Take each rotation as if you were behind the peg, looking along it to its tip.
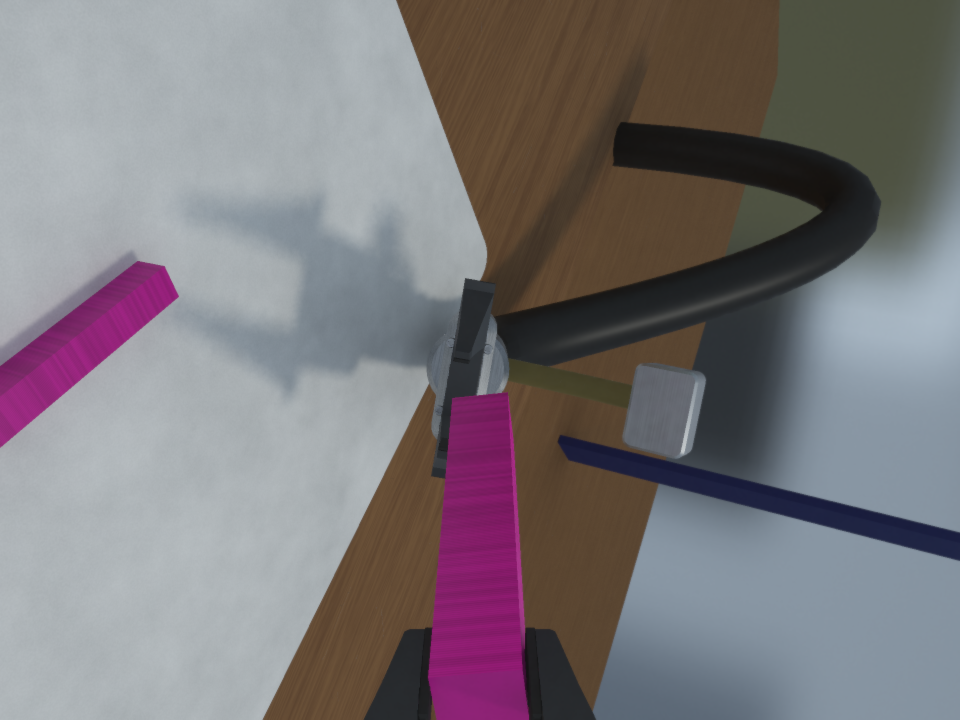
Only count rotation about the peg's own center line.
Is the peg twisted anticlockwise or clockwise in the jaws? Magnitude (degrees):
7° anticlockwise
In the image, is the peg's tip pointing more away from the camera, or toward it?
Away
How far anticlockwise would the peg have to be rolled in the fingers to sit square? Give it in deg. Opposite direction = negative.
-7
